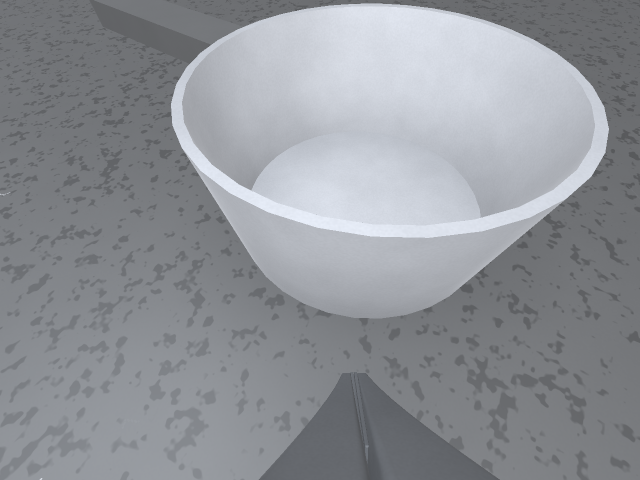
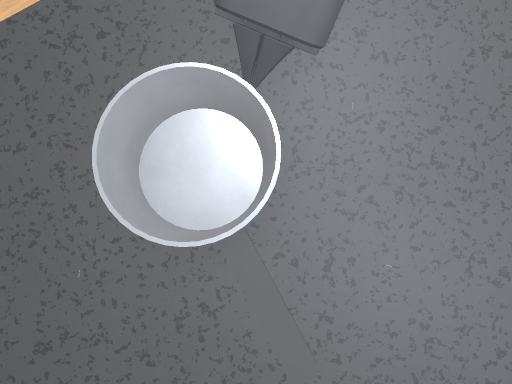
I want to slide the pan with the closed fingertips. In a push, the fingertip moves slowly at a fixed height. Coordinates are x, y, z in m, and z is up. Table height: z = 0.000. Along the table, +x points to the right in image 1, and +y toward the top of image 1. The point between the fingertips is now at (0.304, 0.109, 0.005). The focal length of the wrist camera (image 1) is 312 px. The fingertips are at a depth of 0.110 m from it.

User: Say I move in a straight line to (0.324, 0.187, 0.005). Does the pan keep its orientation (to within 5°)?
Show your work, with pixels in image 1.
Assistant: The push goes from (353, 383) to (383, 214).
In image 1, it goes mostly up.
The center of mass is at (353, 161). Projected to the push's height, it's at (350, 193).
The push's line passes right of the center of mass.
Pushing up, right of the center of mass, turns it counterclockwise.
Answer: No
